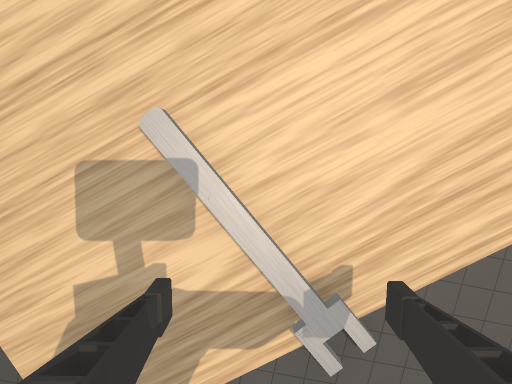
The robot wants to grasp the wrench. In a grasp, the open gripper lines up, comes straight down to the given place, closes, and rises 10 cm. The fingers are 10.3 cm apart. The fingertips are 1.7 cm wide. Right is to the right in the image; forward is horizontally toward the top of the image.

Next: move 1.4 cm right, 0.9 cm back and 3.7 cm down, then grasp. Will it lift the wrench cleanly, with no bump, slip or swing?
Yes

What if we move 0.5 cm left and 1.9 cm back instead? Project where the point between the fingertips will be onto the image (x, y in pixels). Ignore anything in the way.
(267, 334)

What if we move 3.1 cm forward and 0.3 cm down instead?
(278, 234)

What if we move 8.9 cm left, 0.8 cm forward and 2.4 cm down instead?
(115, 265)
